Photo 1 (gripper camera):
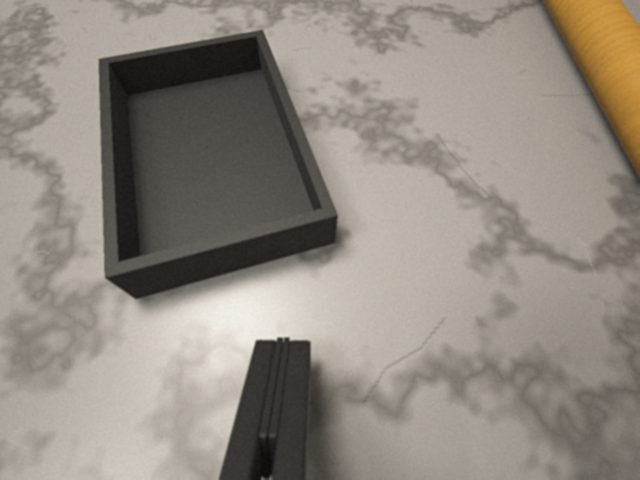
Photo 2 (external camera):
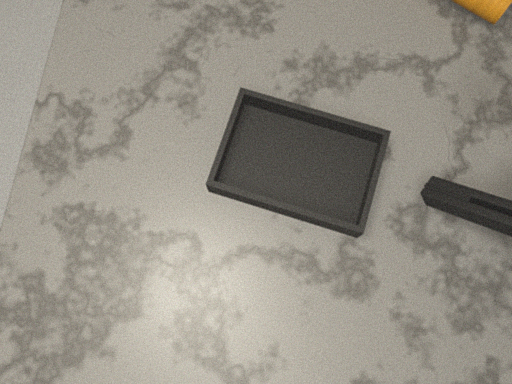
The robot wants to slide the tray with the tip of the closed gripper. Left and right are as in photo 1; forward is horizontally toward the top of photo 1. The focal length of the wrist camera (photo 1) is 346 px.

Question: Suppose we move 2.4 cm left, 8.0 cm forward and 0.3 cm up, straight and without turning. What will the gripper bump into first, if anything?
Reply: The tray

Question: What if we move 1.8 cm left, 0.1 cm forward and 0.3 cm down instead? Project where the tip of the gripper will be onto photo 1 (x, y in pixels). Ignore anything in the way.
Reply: [224, 355]

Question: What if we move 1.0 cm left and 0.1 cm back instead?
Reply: [249, 360]

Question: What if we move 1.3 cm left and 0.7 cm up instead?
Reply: [235, 351]
